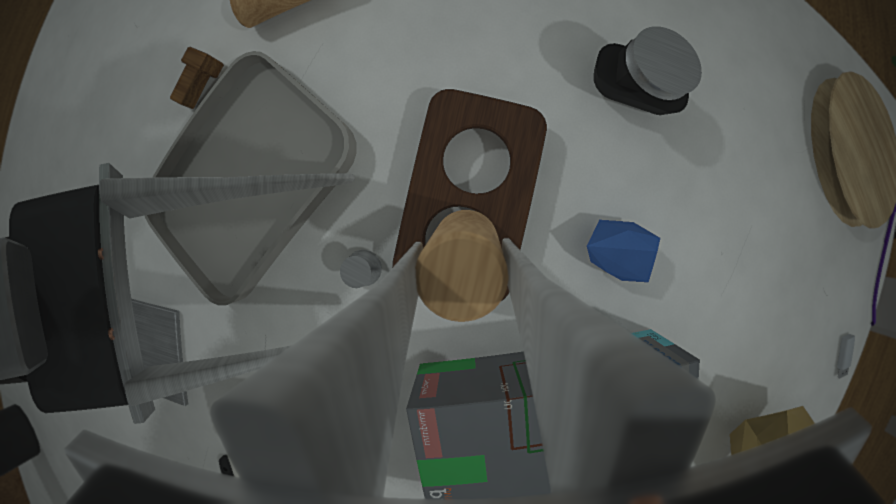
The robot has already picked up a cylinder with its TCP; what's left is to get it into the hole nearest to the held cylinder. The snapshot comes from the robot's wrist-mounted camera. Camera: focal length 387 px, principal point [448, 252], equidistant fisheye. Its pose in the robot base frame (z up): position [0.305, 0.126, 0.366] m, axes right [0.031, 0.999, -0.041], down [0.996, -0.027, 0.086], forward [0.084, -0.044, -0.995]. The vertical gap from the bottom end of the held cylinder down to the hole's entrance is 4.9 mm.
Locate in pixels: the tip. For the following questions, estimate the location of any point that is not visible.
[466, 240]
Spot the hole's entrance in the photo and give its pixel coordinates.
[458, 240]
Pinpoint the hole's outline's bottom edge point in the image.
[458, 274]
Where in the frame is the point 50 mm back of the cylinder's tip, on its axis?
[462, 266]
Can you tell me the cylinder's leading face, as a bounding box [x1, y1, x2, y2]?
[439, 213, 493, 266]
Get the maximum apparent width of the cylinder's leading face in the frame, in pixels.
54 px
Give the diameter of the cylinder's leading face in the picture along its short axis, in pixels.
53 px
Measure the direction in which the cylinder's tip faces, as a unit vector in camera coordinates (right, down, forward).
[0.07, -0.21, 0.97]
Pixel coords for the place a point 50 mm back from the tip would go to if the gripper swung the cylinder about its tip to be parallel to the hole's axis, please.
[467, 248]
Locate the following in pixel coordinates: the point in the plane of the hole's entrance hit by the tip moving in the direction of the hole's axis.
[466, 240]
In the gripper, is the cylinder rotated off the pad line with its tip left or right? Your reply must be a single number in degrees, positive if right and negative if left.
2
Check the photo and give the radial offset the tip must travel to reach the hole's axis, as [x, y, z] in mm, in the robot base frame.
[0.3, -3.8, 0.0]
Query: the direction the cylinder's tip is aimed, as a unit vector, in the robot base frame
[-0.13, 0.03, -0.99]
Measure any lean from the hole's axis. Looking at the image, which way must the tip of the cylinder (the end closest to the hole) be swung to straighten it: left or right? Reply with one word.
left
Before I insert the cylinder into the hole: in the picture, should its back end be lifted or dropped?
Lifted
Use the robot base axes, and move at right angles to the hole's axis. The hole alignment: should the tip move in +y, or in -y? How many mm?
-y, 3.8 mm
